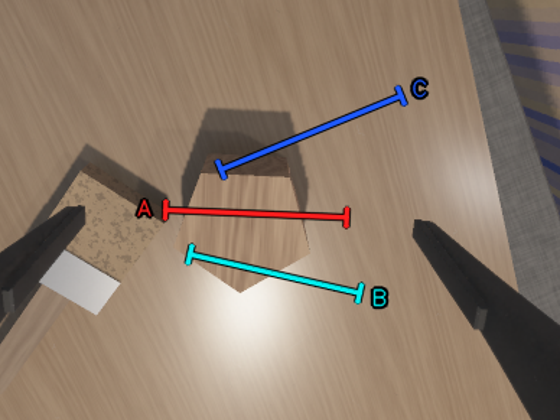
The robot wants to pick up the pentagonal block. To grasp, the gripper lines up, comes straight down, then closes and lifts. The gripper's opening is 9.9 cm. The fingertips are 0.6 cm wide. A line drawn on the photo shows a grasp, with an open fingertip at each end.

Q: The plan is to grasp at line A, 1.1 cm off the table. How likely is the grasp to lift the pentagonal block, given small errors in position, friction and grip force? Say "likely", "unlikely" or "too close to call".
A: likely
